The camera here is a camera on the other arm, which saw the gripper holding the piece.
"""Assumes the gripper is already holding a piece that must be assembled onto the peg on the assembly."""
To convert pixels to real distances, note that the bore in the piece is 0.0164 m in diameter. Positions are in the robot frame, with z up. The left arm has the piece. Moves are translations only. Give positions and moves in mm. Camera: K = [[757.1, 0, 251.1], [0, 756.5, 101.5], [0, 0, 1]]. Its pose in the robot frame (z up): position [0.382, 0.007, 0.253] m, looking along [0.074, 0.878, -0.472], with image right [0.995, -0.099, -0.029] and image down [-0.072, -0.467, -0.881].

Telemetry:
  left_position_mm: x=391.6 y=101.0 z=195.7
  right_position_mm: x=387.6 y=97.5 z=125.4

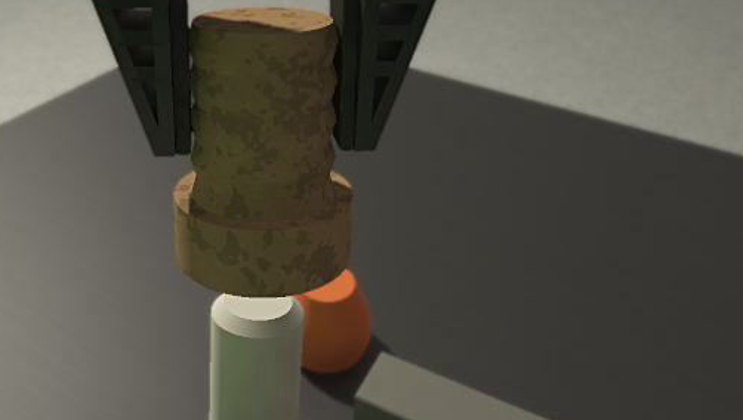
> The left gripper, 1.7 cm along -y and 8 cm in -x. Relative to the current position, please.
x=-80.0 y=-17.0 z=0.0
